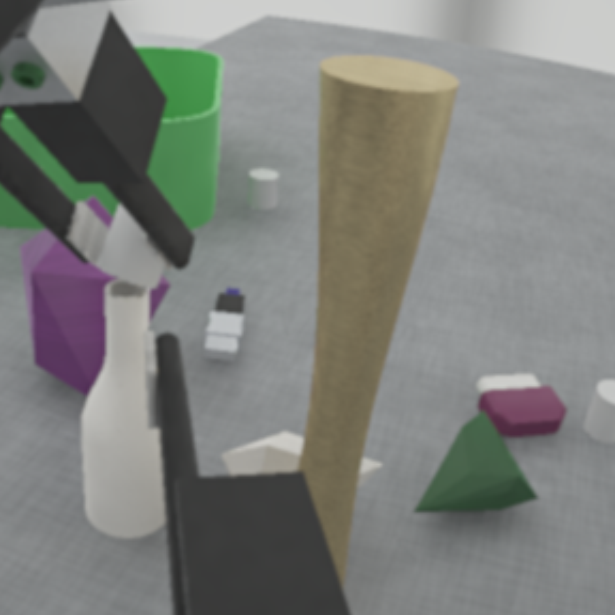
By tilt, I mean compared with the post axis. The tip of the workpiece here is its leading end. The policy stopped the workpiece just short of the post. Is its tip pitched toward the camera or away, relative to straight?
Its tip is pitched toward the camera.

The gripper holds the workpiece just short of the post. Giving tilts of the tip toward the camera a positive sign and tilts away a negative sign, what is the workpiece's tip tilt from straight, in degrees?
+17.7°

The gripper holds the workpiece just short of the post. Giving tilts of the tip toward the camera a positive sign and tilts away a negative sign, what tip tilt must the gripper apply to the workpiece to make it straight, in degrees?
-17.7°

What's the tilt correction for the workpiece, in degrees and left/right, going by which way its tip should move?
20.9° right
